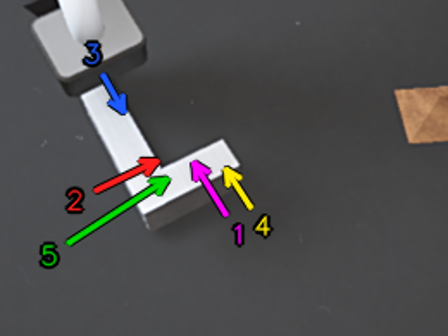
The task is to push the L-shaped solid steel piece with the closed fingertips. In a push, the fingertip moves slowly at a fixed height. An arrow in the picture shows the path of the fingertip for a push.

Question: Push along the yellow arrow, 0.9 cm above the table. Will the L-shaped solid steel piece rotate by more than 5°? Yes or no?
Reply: Yes
